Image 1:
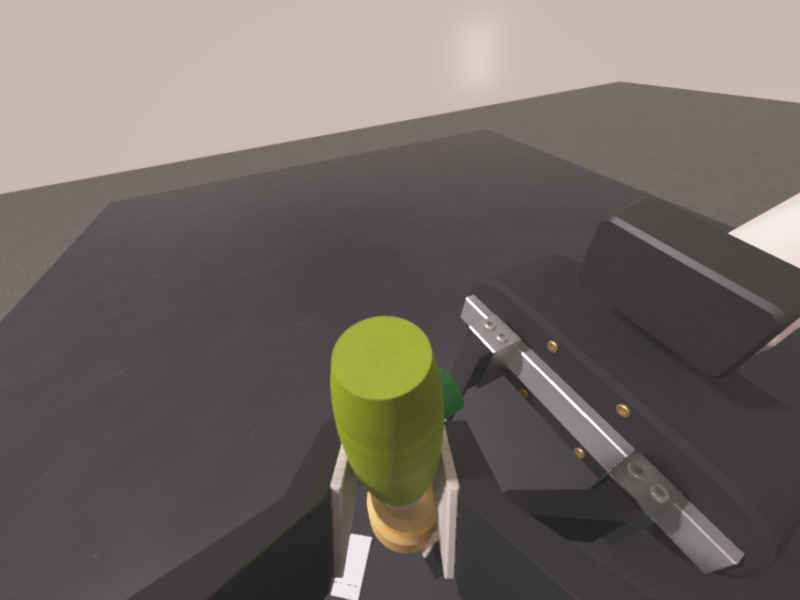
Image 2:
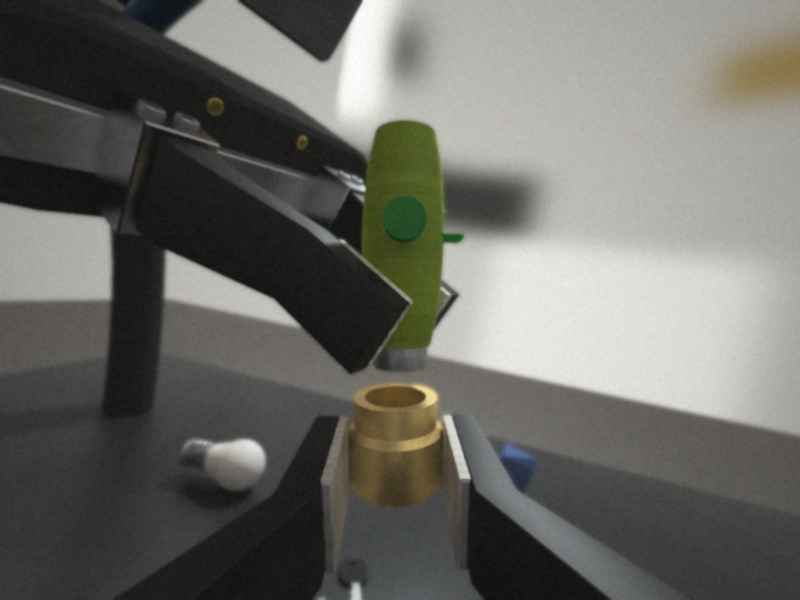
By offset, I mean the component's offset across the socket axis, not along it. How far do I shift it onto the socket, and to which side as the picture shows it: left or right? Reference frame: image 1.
2 mm to the right

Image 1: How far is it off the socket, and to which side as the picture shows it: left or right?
2 mm to the left

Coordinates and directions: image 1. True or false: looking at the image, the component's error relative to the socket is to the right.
False

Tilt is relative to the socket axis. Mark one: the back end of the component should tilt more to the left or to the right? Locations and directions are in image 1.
right

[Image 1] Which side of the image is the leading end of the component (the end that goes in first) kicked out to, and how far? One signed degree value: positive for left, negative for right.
-3°

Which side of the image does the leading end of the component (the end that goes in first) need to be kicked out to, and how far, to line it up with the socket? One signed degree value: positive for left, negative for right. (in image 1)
3°
